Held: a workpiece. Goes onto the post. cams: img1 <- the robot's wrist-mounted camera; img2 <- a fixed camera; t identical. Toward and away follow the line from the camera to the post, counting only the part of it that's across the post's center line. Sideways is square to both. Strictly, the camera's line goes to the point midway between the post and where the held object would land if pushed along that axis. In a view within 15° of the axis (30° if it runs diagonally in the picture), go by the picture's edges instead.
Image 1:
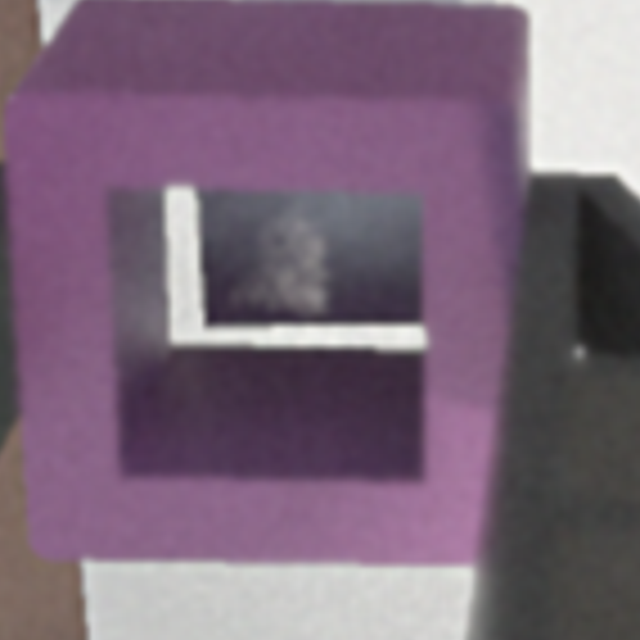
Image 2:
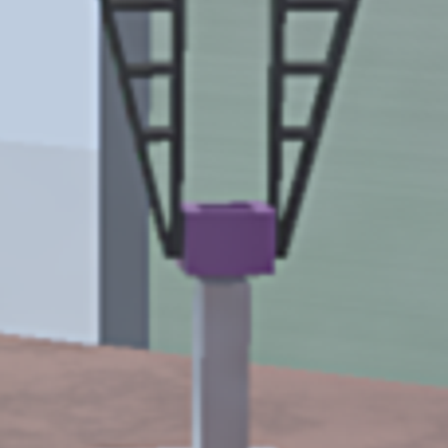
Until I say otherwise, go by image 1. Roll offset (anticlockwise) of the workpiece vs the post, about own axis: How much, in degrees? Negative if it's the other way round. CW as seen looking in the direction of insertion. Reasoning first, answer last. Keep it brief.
Across its leading end, its midline runs from x=81, y=210 to x=531, y=219
Matched to the post, that would run from x=81, y=217 to x=531, y=212
So it's rolled about 2° clockwise
So: -2
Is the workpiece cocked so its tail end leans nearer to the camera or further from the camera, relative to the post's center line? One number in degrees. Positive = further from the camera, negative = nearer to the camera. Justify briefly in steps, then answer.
Leading end at x=306, y=214
10 mm back along its center line: x=277, y=310
If it were straight, that would be at x=277, y=295
The difference has a component of 14.0 px further from the camera
At about 26.56 px/mm, that's 14.0 / 26.56 = 0.5 mm
Its tail end leans asin(0.5 / 10) = 3° that way, so its leading end points nearer to the camera
So: 3
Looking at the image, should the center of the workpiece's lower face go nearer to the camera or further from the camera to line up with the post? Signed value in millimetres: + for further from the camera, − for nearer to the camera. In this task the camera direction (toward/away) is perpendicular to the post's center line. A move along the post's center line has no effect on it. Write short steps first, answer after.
Image 1: leading end at x=306, y=214, post at x=320, y=208
Image 2: leading end at x=224, y=270, post at x=222, y=279
Let g be the gap along the axis, d the offset away from image 1's camera, and s the offset to the right in image 1
s ≈ -0.4 mm
In image 1 it looks 0.4 mm out along the axis: 0.3 g + 0.95 d + 0.01 s = 0.4
In image 2 it looks 1.7 mm out along the axis: 0.98 g + 0.19 d + 0.04 s = 1.7
Solving: g = 1.8 mm, d = -0.1 mm
So: 0.1
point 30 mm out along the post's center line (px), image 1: x=219, y=496
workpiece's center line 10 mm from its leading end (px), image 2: x=224, y=220
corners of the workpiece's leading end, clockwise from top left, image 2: x=174, y=265, x=261, y=264, x=275, y=276, x=186, y=277
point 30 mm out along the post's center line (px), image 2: x=224, y=128
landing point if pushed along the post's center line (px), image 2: x=224, y=279
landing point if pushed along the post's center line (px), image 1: x=311, y=201
